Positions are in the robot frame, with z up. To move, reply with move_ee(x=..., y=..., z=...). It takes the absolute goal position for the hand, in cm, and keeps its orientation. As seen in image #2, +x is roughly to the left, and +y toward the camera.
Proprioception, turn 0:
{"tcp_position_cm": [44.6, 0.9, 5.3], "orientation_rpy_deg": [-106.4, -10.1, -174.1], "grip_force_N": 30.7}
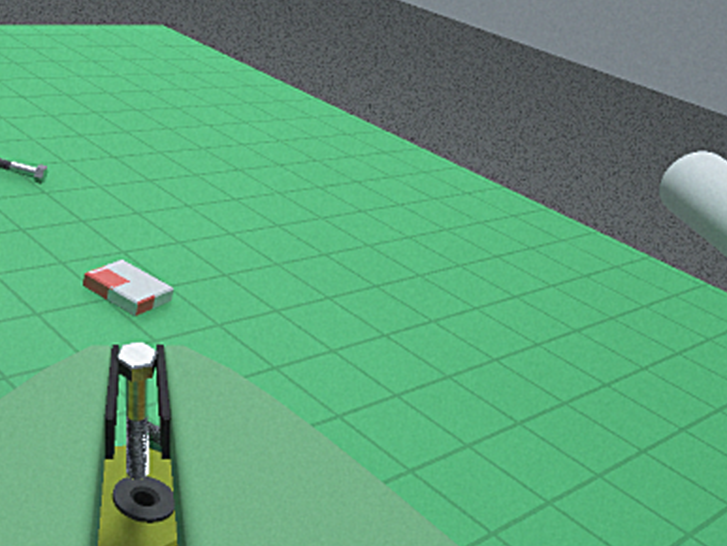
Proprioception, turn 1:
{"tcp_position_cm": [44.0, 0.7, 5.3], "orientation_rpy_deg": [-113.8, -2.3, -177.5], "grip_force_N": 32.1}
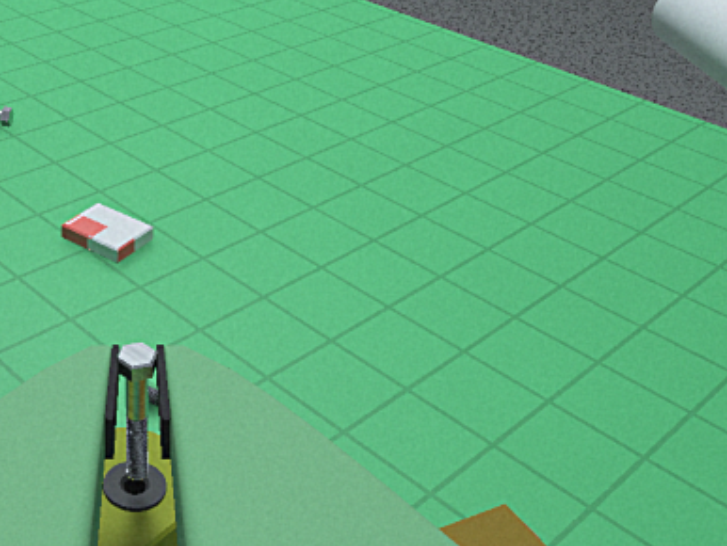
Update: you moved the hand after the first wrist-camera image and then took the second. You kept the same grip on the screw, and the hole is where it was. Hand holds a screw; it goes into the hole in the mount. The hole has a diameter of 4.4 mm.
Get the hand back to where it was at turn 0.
move_ee(x=44.6, y=0.9, z=5.3)
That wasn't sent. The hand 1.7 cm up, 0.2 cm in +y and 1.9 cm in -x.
move_ee(x=42.1, y=0.9, z=7.0)
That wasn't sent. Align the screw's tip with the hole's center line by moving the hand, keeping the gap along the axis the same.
move_ee(x=44.0, y=0.4, z=5.3)
